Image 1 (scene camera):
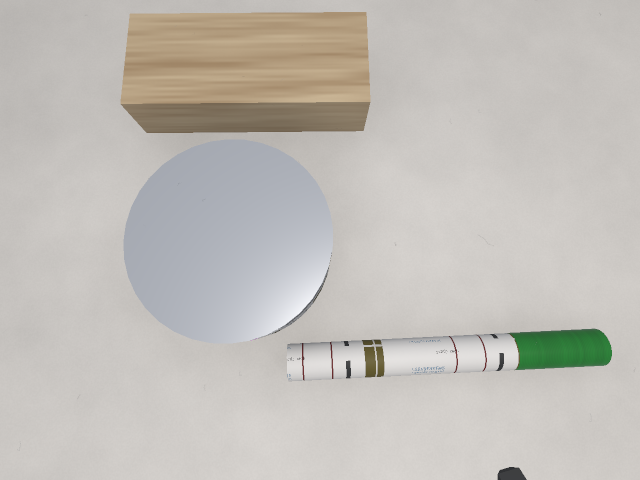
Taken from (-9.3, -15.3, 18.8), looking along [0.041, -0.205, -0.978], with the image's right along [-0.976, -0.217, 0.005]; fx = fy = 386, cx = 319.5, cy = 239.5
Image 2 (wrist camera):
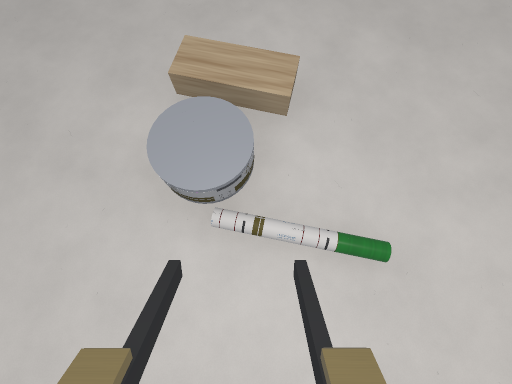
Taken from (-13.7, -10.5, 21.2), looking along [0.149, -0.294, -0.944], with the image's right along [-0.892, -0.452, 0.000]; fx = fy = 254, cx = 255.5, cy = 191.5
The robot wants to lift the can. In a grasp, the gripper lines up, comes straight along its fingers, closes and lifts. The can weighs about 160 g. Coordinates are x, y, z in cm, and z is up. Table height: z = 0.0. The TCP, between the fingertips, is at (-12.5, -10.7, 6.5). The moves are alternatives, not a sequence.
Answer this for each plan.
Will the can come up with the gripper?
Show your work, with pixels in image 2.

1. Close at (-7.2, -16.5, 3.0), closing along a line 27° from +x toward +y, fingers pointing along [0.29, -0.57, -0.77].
Open fingertips: (176, 168) and (255, 168)
Their height above the table: 3.0 cm
Way in: a finger hits the can at (171, 176).
Answer: No

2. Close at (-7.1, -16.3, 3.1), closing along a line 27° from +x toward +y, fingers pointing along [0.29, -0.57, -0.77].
Open fingertips: (173, 168) and (253, 168)
Their height above the table: 3.1 cm
Way in: a finger hits the can at (169, 176).
Answer: No
